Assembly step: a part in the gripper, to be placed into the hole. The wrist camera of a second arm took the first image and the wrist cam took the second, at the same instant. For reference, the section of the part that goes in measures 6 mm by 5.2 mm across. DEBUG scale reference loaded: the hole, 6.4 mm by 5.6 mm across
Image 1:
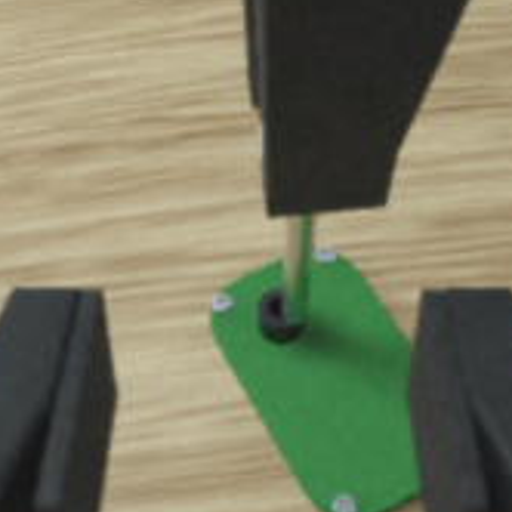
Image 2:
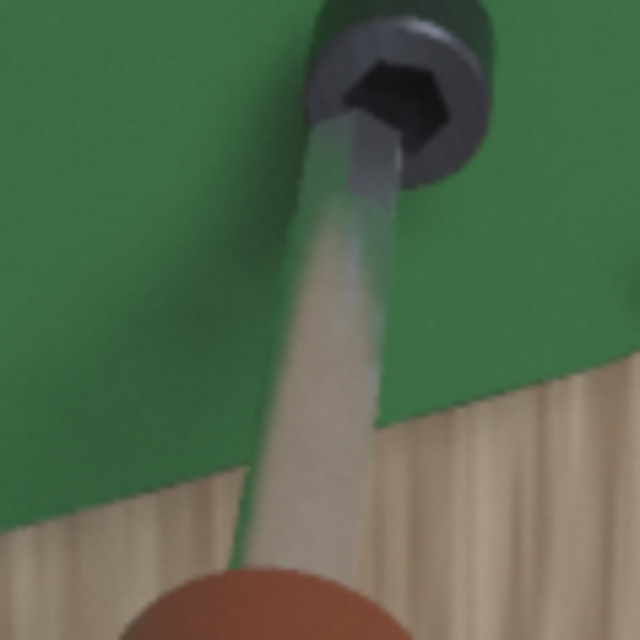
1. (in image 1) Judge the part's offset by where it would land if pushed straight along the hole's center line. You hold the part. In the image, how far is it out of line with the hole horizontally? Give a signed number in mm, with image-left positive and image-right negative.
-3.1 mm
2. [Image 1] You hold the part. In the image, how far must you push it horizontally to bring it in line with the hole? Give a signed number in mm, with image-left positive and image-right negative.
+3.1 mm
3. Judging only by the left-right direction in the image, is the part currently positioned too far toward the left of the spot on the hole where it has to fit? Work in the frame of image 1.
No
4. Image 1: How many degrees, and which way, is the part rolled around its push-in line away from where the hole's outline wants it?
22.2° clockwise.
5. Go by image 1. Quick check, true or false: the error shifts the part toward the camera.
True
